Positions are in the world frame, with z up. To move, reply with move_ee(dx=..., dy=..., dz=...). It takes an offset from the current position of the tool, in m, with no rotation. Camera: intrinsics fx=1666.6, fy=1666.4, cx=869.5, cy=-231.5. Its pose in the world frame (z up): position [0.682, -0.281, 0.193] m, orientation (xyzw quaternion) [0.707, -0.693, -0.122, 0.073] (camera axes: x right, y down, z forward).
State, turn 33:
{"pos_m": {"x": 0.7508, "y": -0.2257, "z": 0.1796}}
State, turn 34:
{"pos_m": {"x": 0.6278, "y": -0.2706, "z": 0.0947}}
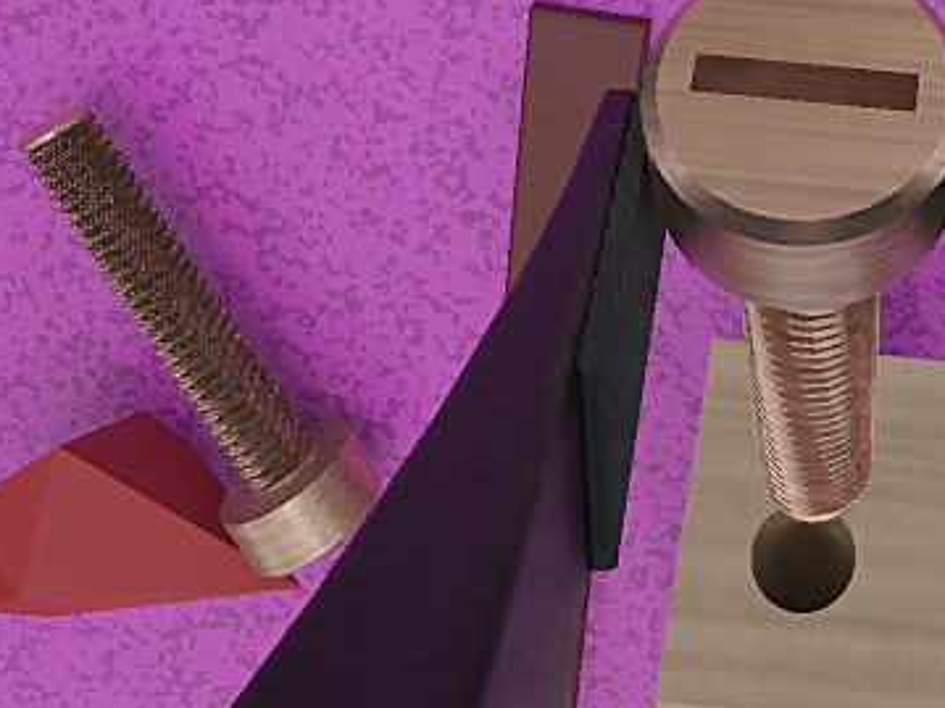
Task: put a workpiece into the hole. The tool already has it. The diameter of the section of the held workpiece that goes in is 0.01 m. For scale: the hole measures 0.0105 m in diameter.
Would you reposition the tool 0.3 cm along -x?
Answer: move_ee(dx=-0.0030, dy=0.0000, dz=0.0000)

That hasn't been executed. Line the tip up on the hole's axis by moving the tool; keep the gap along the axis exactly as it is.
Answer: move_ee(dx=-0.0001, dy=0.0014, dz=0.0003)
